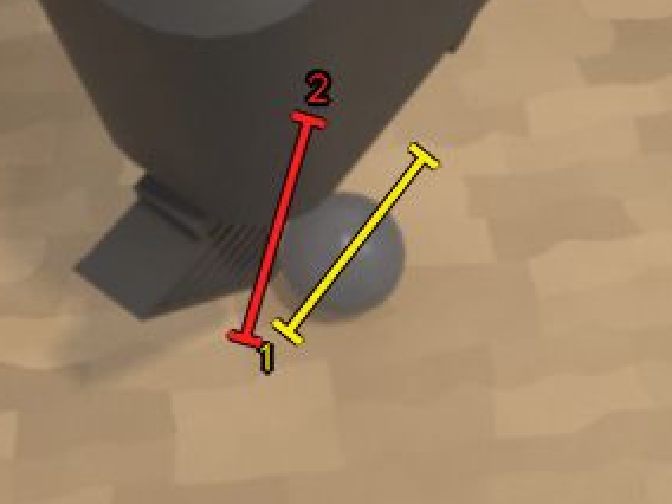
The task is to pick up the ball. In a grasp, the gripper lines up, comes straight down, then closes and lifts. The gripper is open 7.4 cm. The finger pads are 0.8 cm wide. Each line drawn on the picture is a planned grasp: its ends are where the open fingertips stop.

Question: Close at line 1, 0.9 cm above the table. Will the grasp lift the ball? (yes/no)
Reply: yes
